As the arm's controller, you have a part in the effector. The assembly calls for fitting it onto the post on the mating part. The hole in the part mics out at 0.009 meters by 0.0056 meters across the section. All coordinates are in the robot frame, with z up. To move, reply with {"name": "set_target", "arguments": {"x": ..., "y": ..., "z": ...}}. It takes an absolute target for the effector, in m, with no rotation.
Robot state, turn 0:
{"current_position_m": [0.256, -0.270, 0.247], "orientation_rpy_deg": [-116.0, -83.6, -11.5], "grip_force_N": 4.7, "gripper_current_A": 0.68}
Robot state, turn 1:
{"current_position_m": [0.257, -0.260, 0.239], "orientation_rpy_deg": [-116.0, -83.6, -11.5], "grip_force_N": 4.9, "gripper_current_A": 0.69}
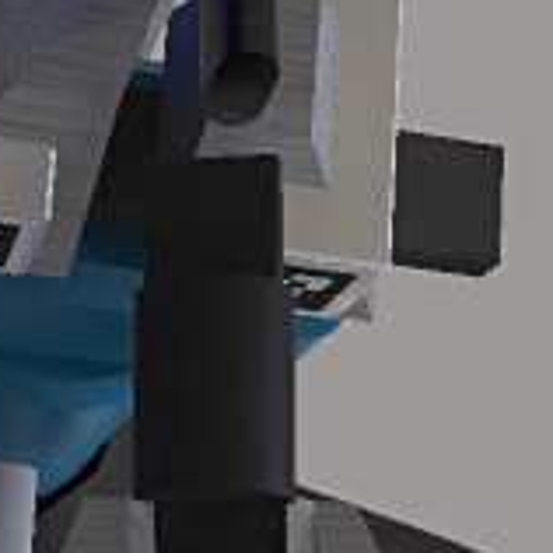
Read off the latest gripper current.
0.69 A
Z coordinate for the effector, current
0.239 m
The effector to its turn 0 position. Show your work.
Now at [0.257, -0.260, 0.239]
Move by [-0.001, -0.010, 0.008]
x: 0.257 - 0.001 = 0.256
y: -0.260 - 0.010 = -0.270
z: 0.239 + 0.008 = 0.247
Answer: {"name": "set_target", "arguments": {"x": 0.256, "y": -0.270, "z": 0.247}}
